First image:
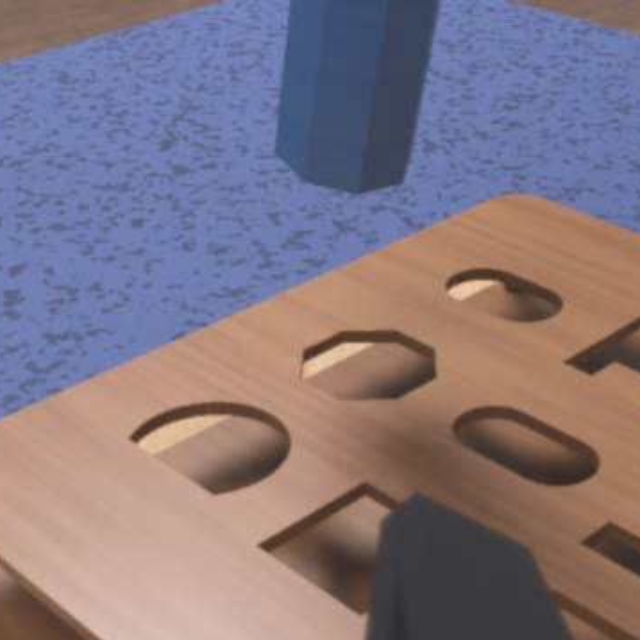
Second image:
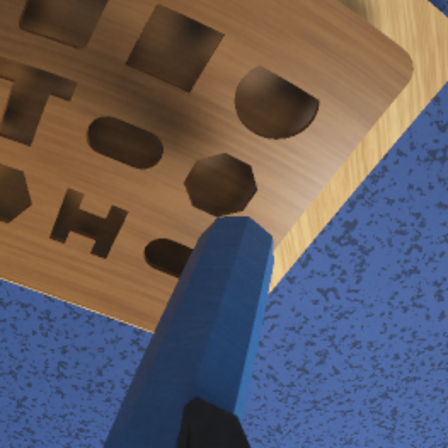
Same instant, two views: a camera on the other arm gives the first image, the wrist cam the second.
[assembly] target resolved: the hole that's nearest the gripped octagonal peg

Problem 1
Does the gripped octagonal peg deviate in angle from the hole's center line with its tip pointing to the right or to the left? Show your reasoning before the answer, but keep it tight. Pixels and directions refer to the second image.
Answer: Tip at [237, 248]
50 mm back along its center line: [202, 353]
If it were straight, that would be at [246, 369]
The difference has a component of 42.2 px to the left
At about 4.35 px/mm, that's 42.2 / 4.35 = 9.7 mm
Its tail end leans asin(9.7 / 50) = 11° that way, so its tip points to the right
=> Right

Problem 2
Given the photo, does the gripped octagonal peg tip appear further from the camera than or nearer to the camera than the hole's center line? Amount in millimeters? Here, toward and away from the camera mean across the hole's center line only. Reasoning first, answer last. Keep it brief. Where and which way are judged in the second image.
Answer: The second image: tip at [237, 248], hole at [220, 186]
The first image: tip at [343, 157], hole at [368, 363]
Let g be the gap along the axis, d the offset away from the second image's camera, and s the offset to the right in the second image
s ≈ 4.3 mm
In the second image it looks 19.6 mm out along the axis: 0.44 g + 0.9 d - 0.02 s = 19.6
In the first image it looks 35.3 mm out along the axis: 0.86 g + 0.5 d + 0.12 s = 35.3
Solving: g = 38.7 mm, d = 2.9 mm
=> 2.9 mm further

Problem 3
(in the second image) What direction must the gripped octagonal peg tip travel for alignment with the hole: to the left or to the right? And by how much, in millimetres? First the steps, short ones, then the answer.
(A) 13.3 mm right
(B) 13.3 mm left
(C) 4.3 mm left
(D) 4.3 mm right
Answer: Tip at [237, 248], hole at [220, 186]
Gap along the axis ≈ 38.9 mm
Pushed straight in, it lands at [232, 191]
Its miss has a component of 11.5 px to the right
Scale that way ≈ 2.7 px/mm
Offset = 11.5 / 2.7 = 4.3 mm
=> C

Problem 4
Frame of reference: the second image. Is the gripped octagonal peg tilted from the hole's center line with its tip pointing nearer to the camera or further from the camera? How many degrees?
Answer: 6° further
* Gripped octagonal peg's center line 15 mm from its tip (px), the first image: [355, 76]
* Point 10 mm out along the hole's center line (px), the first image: [367, 316]
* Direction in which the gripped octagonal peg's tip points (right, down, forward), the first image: [-0.16, 0.68, 0.71]
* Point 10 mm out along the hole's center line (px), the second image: [221, 198]
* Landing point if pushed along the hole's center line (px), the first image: [350, 354]

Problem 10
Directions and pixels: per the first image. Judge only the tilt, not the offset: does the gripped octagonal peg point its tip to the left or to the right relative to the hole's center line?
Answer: Left

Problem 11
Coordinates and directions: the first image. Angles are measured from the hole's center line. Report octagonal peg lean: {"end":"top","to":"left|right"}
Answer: {"end":"top","to":"right"}

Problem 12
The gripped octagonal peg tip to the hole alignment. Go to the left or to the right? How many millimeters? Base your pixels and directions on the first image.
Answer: 3.4 mm right

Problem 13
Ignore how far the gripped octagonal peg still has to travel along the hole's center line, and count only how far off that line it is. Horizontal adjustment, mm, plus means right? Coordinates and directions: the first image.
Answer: 3.4 mm
